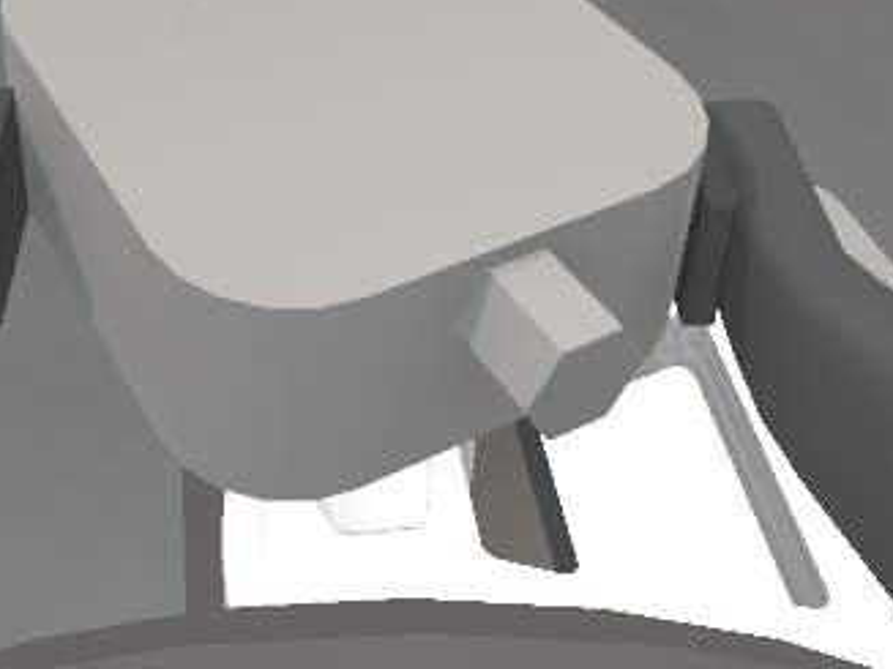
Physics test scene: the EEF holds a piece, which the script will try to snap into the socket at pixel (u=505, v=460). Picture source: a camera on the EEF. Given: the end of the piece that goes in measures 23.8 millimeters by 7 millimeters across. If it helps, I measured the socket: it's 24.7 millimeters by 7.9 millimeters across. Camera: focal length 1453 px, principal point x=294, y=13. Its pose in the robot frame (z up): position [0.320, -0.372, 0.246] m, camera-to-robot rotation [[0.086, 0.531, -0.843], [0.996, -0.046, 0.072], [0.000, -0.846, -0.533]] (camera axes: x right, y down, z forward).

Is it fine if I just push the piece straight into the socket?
No. Turn the piece 23 degrees clockwise, as seen from its top. Shift the piece 16.3 mm right and 4.1 mm away from the camera. Then guide it straight in.
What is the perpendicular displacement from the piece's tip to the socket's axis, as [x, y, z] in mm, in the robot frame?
[-0.7, 16.8, 0.0]
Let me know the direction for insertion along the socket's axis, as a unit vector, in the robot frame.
[0.00, 0.00, -1.00]
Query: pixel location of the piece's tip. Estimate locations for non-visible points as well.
x=321, y=443
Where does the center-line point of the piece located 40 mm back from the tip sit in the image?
x=334, y=71
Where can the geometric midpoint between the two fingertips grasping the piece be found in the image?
x=337, y=145
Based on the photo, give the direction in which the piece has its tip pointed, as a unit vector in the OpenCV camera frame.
[-0.01, 0.84, 0.55]
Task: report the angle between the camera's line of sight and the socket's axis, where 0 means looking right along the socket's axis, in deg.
41 degrees
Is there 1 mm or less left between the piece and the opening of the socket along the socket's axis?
No
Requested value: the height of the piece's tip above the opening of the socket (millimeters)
4.7 mm
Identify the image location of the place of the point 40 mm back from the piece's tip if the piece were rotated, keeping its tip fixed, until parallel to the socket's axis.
x=327, y=65
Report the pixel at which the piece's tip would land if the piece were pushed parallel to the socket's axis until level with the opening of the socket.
x=321, y=479
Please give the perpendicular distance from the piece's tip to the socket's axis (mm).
16.8 mm
